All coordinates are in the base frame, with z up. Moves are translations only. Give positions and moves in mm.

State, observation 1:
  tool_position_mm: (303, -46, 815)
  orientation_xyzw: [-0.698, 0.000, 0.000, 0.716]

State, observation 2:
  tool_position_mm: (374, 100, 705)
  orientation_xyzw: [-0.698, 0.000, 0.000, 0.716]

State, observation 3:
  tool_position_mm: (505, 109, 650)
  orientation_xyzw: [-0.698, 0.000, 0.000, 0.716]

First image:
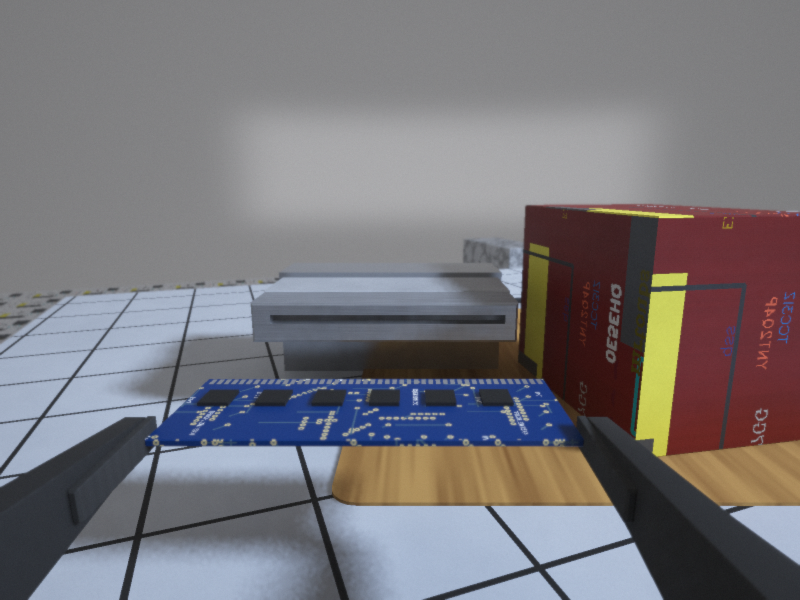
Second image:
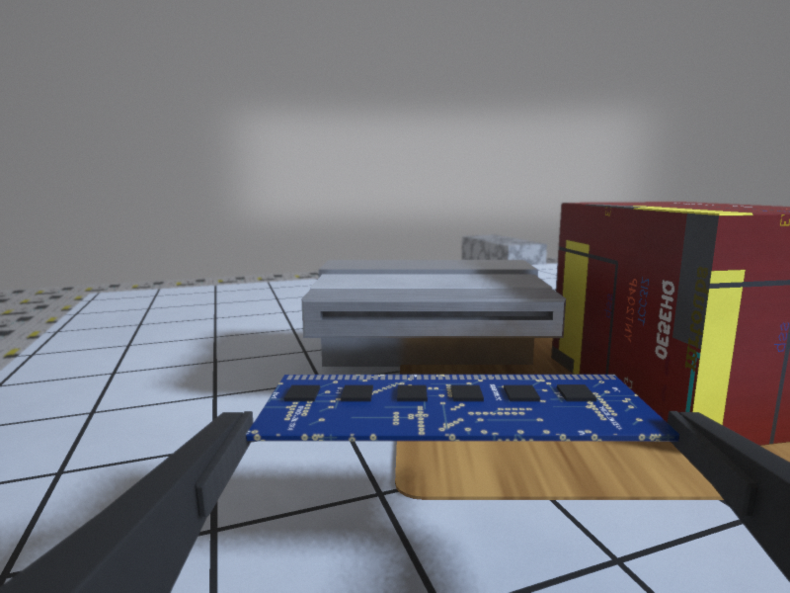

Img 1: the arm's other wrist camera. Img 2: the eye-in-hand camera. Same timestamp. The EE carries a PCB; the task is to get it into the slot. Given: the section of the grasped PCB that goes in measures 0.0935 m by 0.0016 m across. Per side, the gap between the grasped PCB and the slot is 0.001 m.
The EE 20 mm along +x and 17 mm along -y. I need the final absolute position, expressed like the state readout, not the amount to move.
(525, 92, 650)
